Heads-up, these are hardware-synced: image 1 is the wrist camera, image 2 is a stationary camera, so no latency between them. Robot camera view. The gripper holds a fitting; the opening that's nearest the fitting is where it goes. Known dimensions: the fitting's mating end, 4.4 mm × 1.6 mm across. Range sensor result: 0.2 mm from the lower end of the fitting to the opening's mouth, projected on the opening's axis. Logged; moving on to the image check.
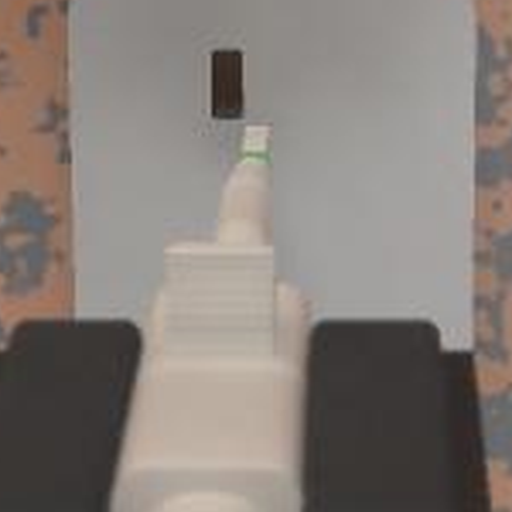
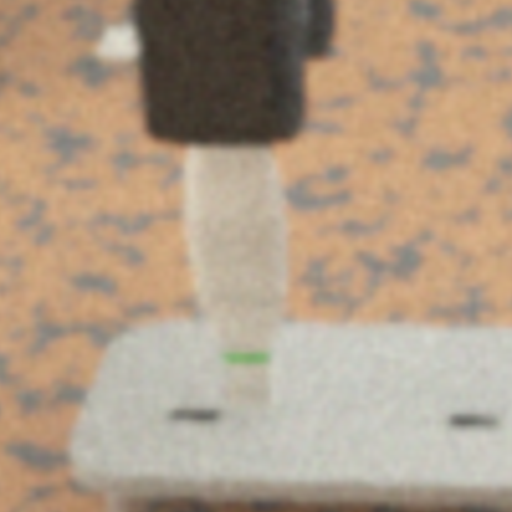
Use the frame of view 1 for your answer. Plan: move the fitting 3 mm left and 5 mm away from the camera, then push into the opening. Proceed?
No. That move goes the wrong way. Move the fitting 3 mm left and 5 mm toward the camera. Then push it straight in.
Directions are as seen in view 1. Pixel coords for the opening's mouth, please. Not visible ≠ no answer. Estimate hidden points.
[227, 84]
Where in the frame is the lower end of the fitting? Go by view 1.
[257, 154]
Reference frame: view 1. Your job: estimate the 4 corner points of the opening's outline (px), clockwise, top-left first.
[210, 50], [242, 50], [243, 118], [211, 118]
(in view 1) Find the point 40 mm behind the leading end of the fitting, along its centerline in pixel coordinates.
[219, 472]
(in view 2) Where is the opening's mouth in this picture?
[194, 414]
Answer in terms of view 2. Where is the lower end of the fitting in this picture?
[251, 403]
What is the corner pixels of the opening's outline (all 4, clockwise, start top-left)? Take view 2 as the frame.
[170, 408], [222, 409], [218, 421], [165, 420]
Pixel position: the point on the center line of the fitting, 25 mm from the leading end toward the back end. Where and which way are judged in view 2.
[231, 170]
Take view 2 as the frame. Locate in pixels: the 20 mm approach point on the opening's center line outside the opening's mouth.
[177, 229]
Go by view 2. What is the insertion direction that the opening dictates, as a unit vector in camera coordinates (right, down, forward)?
[0.01, 0.89, 0.46]
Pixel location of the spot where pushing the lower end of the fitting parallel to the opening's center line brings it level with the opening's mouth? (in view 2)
[251, 404]
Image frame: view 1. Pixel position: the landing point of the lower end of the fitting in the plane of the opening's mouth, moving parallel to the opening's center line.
[257, 153]
